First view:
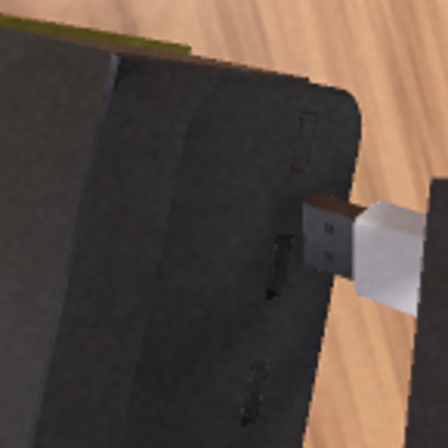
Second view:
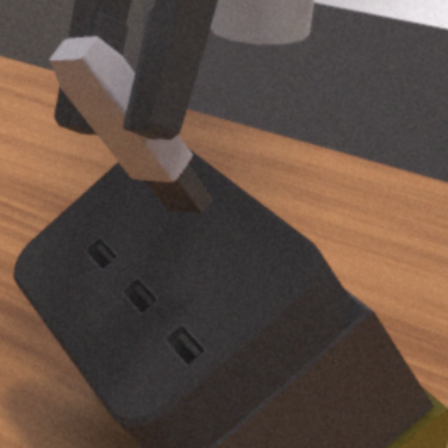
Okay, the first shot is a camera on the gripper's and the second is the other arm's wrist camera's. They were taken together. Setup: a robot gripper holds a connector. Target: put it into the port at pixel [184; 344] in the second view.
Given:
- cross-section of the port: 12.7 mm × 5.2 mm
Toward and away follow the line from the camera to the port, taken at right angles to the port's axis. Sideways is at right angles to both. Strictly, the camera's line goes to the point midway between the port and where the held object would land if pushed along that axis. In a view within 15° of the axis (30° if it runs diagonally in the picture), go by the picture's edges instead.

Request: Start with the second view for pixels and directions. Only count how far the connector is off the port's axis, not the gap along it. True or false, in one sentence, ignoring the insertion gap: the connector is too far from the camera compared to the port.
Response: True, it is too far from the camera.
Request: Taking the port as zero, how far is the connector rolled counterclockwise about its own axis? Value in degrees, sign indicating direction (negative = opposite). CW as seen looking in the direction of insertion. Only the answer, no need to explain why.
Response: 22
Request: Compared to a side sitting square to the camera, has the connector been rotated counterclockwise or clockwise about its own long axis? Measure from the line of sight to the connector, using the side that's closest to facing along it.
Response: Counterclockwise
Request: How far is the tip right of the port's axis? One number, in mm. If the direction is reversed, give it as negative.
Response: 20.3
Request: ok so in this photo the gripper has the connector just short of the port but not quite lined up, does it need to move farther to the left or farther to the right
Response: farther to the left
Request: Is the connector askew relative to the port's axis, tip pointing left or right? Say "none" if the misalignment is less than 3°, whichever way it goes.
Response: none
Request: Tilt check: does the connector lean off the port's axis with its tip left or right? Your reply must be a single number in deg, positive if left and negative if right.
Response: 0
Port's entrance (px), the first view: (303, 142)
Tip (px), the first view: (310, 228)
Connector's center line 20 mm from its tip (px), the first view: (406, 259)
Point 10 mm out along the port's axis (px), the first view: (343, 151)
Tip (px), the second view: (190, 205)
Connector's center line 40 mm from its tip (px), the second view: (89, 70)
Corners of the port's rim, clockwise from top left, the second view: (164, 339), (181, 324), (205, 350), (188, 366)
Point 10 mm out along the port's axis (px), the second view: (162, 318)
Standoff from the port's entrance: 19.9 mm
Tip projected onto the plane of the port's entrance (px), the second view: (231, 261)
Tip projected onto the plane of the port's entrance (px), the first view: (224, 202)
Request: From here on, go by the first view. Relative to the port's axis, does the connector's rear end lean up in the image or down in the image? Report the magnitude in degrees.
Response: Down, 1°
